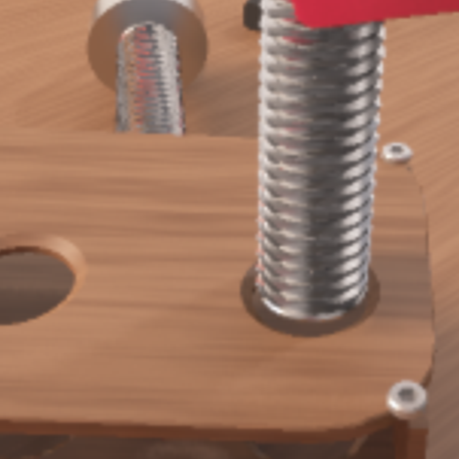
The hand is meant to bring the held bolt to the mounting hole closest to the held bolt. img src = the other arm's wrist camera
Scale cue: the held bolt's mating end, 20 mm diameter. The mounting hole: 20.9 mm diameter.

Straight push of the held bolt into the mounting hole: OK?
Yes. It's lined up and straight, so slide it straight in.
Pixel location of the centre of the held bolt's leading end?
(312, 287)
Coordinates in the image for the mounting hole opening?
(310, 288)
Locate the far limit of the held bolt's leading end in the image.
(313, 254)
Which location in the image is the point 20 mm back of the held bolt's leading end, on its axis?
(316, 194)
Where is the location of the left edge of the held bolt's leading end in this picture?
(261, 285)
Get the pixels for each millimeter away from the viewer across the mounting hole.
3.8
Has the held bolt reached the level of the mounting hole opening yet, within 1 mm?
Yes
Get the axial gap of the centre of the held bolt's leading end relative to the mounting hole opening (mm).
0.2
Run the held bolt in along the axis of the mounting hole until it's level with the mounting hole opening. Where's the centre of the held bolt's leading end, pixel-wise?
(312, 287)
